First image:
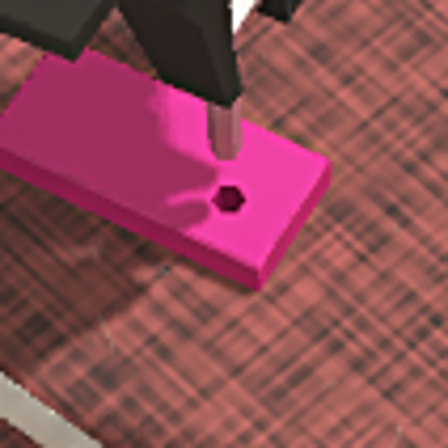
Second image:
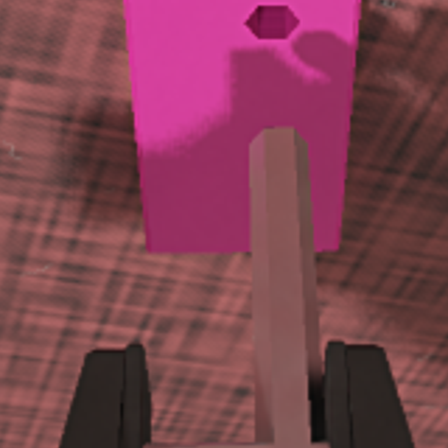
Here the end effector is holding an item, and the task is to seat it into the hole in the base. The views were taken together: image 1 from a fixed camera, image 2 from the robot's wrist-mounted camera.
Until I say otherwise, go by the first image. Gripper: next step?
It's lined up and straight, so push it straight in.
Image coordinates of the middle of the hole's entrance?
[228, 199]
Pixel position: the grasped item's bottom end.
[225, 148]
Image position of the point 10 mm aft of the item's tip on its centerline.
[224, 118]
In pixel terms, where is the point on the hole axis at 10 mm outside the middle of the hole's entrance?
[227, 171]
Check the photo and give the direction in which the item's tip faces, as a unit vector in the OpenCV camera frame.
[0.03, 0.49, 0.87]
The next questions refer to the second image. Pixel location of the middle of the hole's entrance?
[272, 22]
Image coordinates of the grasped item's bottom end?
[278, 141]
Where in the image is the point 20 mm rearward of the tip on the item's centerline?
[285, 304]
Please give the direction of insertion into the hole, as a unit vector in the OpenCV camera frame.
[-0.03, -0.68, 0.74]
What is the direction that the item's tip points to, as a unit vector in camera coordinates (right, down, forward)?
[-0.03, -0.68, 0.74]
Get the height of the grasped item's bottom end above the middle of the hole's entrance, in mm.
18.1 mm
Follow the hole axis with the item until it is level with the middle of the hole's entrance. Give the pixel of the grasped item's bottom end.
[273, 22]
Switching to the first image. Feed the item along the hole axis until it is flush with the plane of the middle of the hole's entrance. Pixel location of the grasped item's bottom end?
[229, 200]
